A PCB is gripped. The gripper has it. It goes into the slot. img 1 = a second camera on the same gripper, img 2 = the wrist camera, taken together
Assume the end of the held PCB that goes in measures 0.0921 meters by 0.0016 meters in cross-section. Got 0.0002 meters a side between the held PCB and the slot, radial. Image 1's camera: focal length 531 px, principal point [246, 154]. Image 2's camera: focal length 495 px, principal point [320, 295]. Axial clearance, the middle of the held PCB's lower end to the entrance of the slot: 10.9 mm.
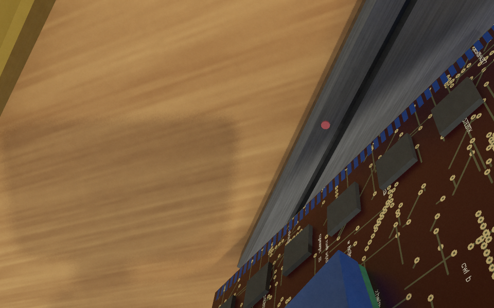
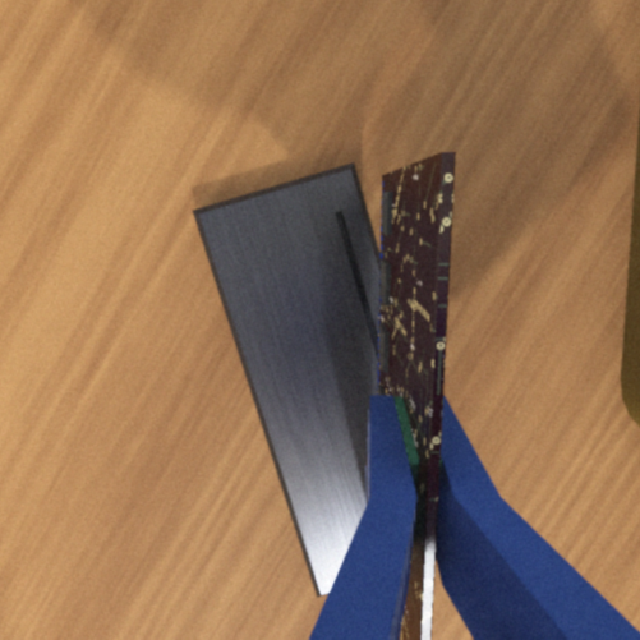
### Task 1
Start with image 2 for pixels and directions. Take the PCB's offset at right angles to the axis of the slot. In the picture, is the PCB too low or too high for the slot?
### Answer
It's too high in the picture.
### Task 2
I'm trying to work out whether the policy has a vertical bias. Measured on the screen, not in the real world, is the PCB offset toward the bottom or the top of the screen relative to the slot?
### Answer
Top
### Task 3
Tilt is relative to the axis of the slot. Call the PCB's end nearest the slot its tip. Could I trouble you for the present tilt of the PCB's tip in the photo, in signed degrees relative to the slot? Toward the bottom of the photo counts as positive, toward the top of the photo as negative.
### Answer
-5°
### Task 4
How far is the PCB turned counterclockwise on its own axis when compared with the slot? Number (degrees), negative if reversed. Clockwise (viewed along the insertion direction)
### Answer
-16
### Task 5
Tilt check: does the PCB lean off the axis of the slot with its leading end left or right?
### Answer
right
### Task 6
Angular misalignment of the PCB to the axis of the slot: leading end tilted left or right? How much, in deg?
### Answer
right, 3°
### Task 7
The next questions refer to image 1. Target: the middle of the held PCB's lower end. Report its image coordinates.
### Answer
[333, 182]
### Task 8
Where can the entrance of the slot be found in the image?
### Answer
[340, 130]
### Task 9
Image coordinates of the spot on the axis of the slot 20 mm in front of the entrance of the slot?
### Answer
[333, 183]
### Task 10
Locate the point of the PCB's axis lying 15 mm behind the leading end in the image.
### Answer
[334, 227]
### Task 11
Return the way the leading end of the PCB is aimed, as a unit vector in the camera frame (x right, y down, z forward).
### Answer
[0.12, -0.53, 0.84]
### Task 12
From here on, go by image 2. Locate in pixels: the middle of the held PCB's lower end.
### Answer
[380, 369]
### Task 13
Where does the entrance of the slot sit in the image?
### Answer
[387, 379]
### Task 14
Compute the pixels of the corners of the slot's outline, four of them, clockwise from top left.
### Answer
[337, 220], [344, 218], [433, 528], [427, 530]
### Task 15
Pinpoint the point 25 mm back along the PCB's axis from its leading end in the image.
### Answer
[396, 413]
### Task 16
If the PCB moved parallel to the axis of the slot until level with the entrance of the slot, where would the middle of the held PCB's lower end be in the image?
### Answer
[373, 359]
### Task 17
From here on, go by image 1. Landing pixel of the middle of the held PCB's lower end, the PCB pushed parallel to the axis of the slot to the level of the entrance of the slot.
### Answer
[337, 154]
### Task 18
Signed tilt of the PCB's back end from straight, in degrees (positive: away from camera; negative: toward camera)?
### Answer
-3°
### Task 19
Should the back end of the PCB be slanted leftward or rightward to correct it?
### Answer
It should be slanted leftward.
